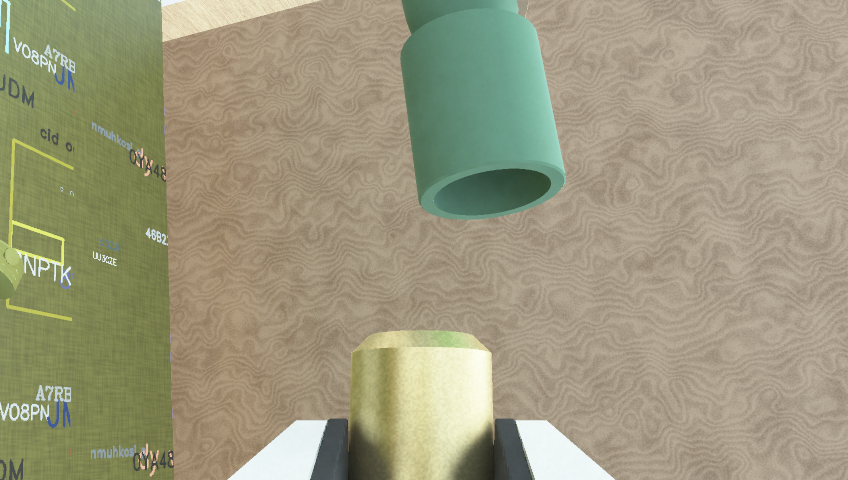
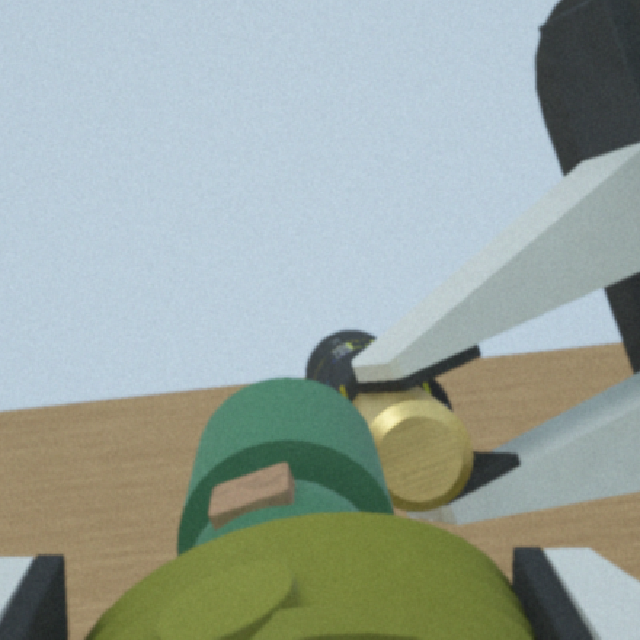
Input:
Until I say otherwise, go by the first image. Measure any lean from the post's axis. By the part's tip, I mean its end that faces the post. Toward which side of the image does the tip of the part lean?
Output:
Right
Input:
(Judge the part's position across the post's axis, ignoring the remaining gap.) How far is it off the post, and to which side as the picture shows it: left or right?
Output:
9 mm to the right
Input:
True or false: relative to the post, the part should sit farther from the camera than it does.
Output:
False
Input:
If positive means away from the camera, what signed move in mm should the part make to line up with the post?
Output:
-17 mm
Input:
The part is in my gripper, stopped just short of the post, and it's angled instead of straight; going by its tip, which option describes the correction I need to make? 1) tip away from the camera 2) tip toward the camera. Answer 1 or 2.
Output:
1
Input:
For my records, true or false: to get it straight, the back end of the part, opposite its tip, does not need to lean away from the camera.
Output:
True
